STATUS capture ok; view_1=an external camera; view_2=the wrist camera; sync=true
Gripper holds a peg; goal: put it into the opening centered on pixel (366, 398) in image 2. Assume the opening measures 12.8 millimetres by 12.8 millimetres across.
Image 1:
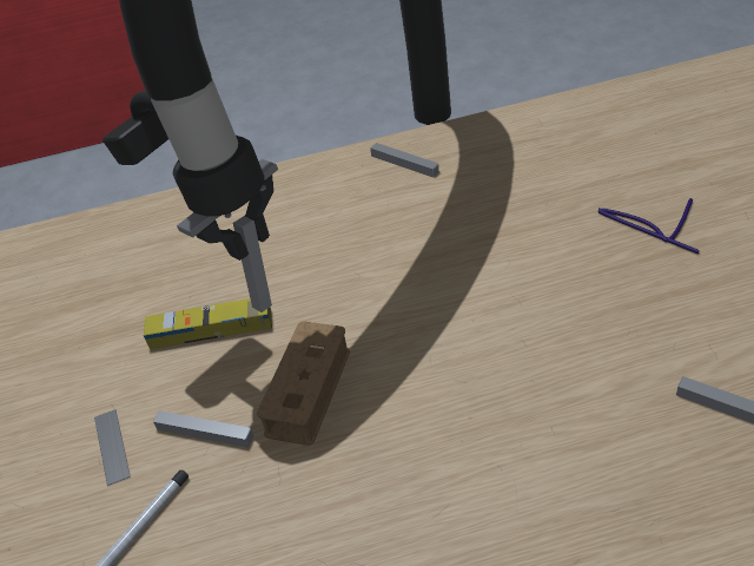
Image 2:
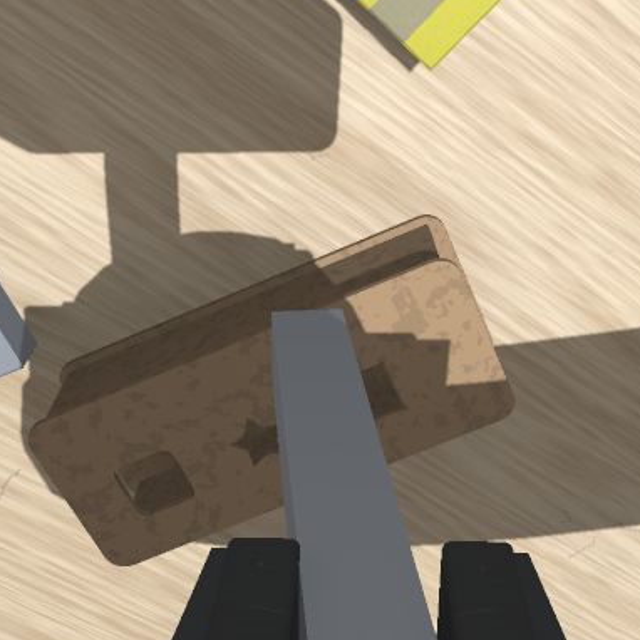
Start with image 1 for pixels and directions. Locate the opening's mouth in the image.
(314, 350)
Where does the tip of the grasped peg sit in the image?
(262, 307)
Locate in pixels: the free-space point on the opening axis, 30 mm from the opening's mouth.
(308, 326)
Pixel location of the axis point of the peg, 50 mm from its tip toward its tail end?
(251, 257)
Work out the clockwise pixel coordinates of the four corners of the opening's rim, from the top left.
(310, 344), (324, 346), (319, 357), (304, 355)
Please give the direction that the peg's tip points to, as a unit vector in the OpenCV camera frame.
[0.08, 0.78, 0.62]
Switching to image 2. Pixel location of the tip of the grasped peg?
(306, 340)
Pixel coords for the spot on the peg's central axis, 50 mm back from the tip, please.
(342, 538)
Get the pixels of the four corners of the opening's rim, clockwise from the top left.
(328, 386), (382, 364), (404, 410), (351, 431)
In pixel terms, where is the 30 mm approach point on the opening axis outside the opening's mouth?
(374, 483)
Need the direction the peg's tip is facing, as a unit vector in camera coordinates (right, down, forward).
[-0.17, -0.32, 0.93]
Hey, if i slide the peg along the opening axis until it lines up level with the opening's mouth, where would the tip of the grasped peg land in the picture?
(309, 244)
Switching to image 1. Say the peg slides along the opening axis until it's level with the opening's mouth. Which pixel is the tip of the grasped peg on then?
(272, 341)
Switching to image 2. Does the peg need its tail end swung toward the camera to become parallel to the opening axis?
no
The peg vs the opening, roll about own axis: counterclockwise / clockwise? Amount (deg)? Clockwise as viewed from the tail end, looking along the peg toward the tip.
clockwise, 25°
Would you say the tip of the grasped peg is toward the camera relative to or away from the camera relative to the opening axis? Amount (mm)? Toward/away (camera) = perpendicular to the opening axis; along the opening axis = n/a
toward, 38 mm
